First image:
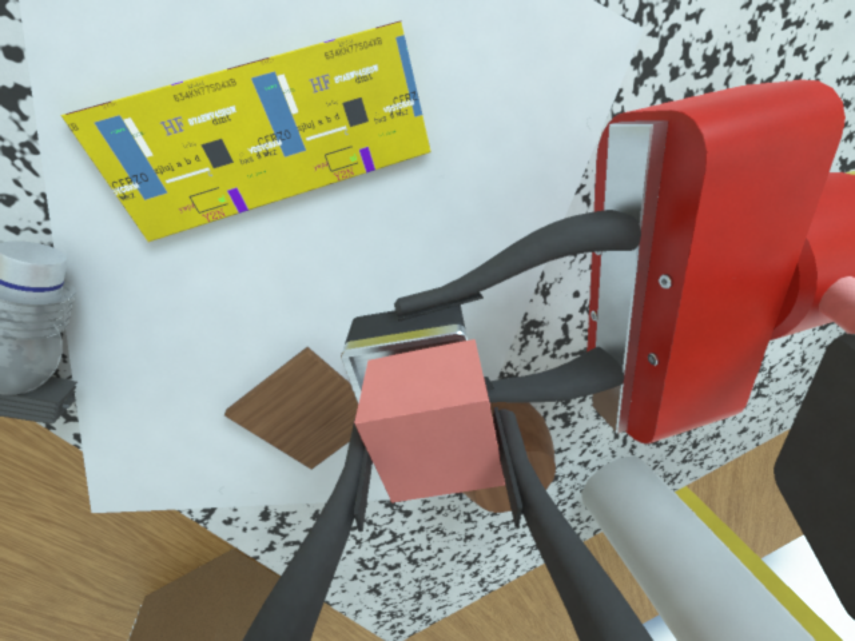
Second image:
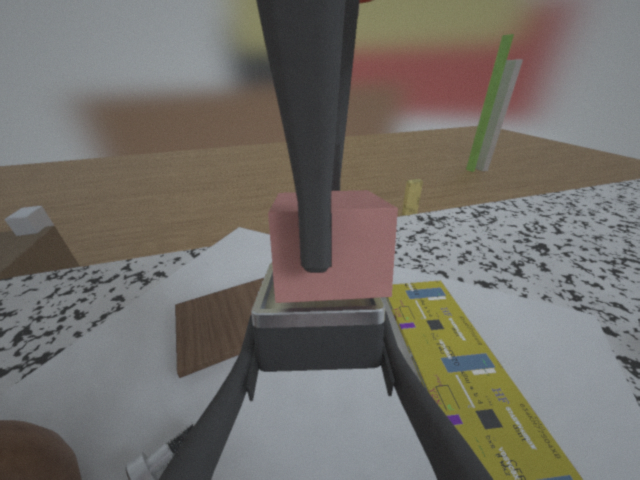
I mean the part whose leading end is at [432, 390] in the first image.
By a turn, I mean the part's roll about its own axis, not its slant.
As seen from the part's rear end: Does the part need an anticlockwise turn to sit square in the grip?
no
